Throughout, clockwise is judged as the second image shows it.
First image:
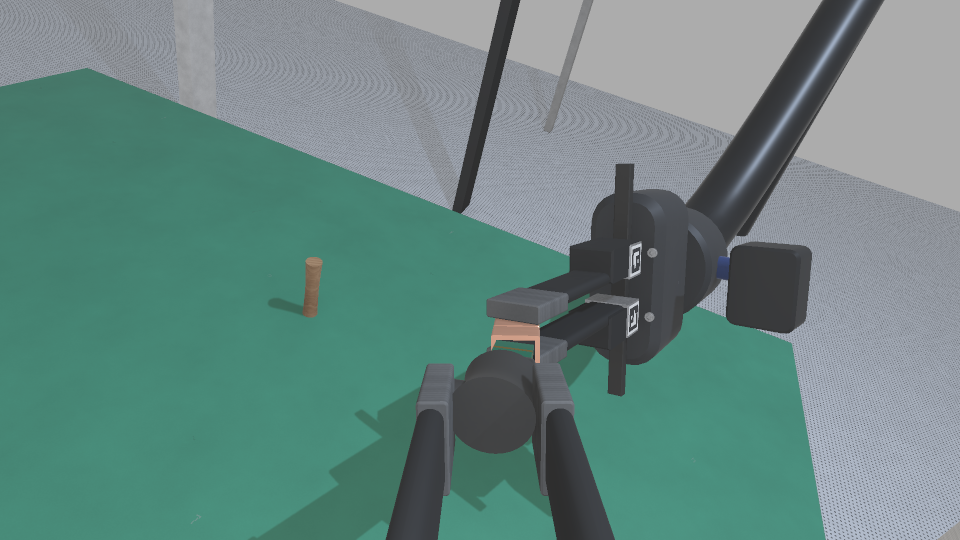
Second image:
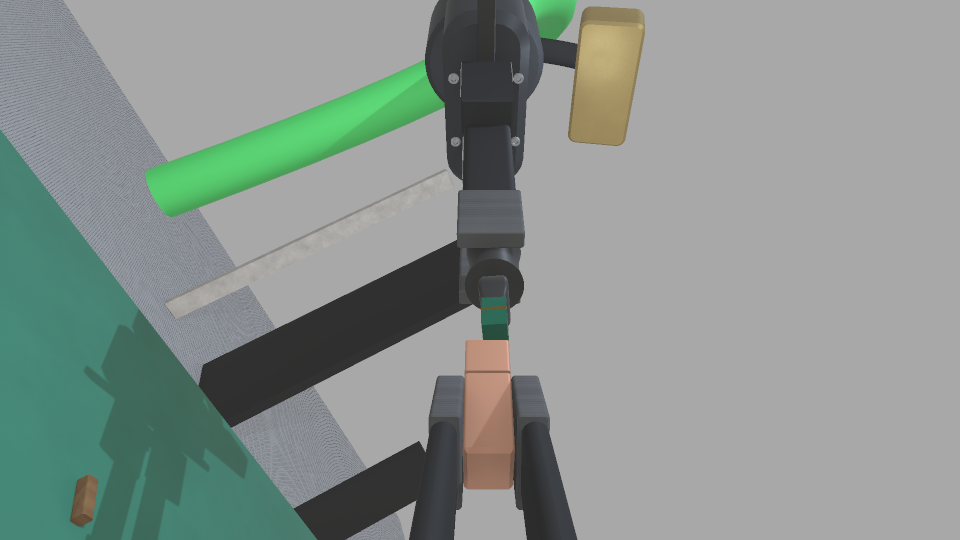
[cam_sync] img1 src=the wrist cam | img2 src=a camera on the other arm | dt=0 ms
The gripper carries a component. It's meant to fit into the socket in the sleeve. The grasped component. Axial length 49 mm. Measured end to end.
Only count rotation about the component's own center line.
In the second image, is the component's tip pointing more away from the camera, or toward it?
Toward

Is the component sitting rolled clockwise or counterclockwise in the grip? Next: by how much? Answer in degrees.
Counterclockwise, 5°
